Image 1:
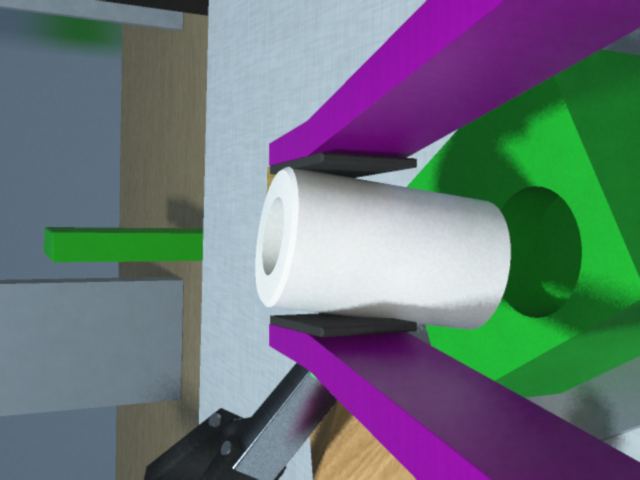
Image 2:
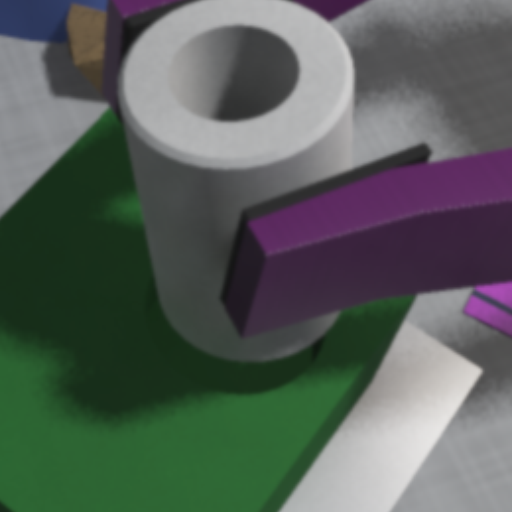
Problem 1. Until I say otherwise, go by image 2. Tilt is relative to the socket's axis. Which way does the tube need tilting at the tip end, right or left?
Left
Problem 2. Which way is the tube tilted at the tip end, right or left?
Right
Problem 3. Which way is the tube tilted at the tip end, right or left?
Right
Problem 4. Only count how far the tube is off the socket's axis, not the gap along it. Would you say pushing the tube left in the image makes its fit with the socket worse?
No
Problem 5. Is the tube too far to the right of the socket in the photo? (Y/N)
Y
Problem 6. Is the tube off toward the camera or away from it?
toward
